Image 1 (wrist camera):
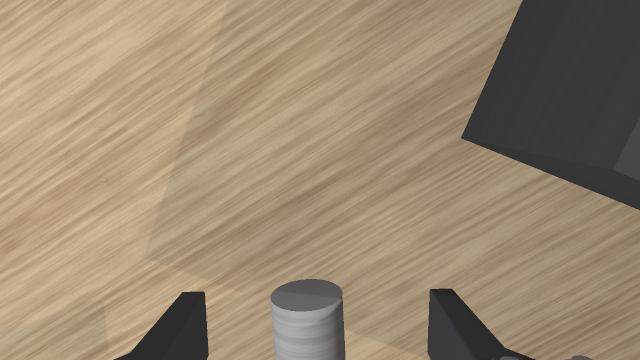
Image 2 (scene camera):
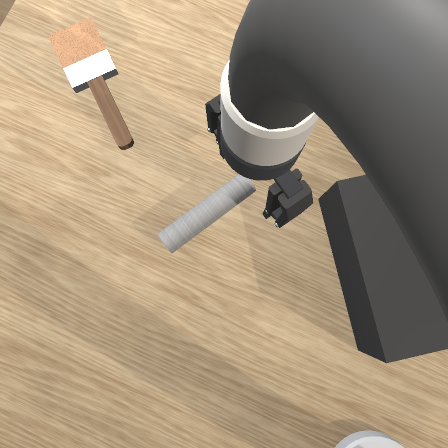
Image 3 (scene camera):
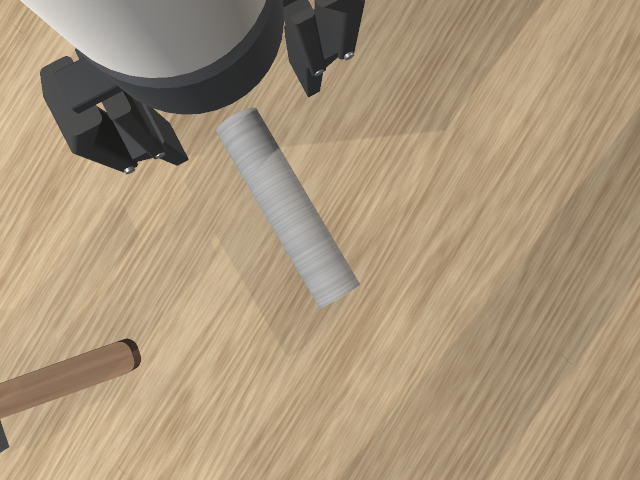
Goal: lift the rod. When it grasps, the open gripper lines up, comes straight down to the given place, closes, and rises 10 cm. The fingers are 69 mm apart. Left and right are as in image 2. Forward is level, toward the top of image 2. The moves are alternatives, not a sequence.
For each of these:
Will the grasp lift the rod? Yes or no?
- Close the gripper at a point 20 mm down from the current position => Yes
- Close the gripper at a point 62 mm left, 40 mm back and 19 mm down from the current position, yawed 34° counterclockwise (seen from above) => Yes
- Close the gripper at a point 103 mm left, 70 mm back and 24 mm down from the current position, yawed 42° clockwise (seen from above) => No
